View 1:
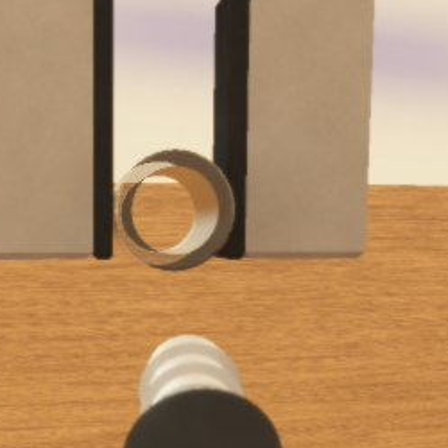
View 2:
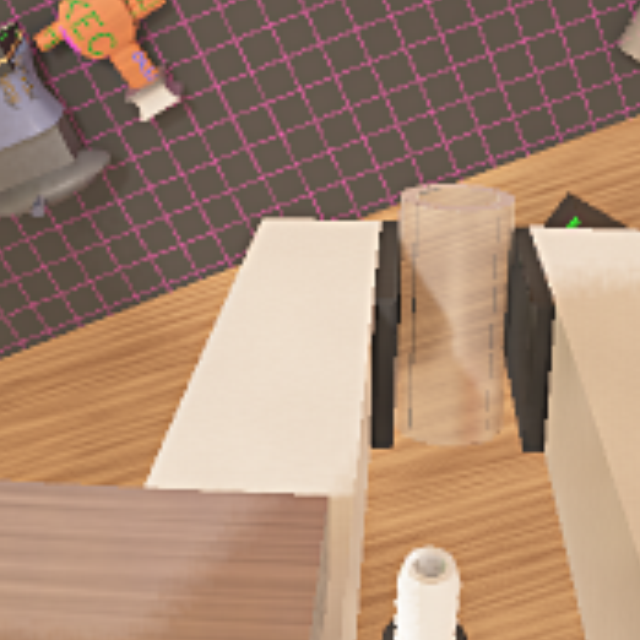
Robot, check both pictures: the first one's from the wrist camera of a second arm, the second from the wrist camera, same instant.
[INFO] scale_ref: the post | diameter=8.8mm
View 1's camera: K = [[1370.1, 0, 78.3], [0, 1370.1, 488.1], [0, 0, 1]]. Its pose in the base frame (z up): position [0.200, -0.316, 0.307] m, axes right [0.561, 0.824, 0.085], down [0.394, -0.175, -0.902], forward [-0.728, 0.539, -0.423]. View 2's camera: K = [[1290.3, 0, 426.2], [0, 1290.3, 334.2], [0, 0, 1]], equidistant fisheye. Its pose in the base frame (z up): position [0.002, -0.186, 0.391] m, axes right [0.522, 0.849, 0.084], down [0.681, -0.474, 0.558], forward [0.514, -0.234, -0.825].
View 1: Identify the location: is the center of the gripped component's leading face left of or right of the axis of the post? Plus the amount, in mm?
right, 1.6 mm
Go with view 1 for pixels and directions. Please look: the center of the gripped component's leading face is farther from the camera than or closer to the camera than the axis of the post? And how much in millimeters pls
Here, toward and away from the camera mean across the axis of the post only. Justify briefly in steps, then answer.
View 1: leading end at [175, 210], post at [186, 371]
View 2: leading end at [448, 425], post at [430, 565]
Let g be the gap along the axis, d the offset away from view 1's camera, and s the offset to the right in view 1
s ≈ 1.6 mm
In view 1 it looks 17.0 mm out along the axis: 0.42 g - 0.91 d + 0.01 s = 17.0
In view 2 it looks 16.5 mm out along the axis: 0.66 g + 0.74 d - 0.11 s = 16.5
Solving: g = 30.4 mm, d = -4.6 mm
Final answer: closer, 4.6 mm
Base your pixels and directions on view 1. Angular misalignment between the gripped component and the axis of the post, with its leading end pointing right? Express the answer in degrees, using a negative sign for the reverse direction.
4
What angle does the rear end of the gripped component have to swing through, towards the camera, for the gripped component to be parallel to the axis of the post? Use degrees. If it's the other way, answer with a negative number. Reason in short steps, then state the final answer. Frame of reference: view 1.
Leading end at [175, 210]
20 mm back along its center line: [162, 212]
If it were straight, that would be at [164, 157]
The difference has a component of 51.1 px farther from the camera
At about 8.15 px/mm, that's 51.1 / 8.15 = 6.3 mm
Its rear end leans asin(6.3 / 20) = 18° that way, so its leading end points closer to the camera
Final answer: 18
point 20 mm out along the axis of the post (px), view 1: [173, 288]
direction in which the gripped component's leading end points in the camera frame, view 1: [0.01, 0.18, -0.98]
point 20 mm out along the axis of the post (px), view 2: [438, 459]
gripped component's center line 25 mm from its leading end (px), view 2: [457, 217]
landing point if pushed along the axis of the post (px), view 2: [435, 592]
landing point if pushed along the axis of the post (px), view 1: [196, 319]
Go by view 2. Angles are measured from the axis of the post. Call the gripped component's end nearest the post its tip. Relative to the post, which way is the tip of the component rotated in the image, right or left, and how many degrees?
Right, 2 degrees
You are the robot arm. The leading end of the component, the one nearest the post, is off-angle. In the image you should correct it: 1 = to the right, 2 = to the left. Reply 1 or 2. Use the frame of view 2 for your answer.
2
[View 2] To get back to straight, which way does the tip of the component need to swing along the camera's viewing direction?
Away from the camera
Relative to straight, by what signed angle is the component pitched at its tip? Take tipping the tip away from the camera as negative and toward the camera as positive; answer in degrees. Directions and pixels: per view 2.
+19°
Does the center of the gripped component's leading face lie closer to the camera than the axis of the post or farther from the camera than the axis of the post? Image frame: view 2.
closer
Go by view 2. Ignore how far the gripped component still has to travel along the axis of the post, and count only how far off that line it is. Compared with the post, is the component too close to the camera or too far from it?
Too close
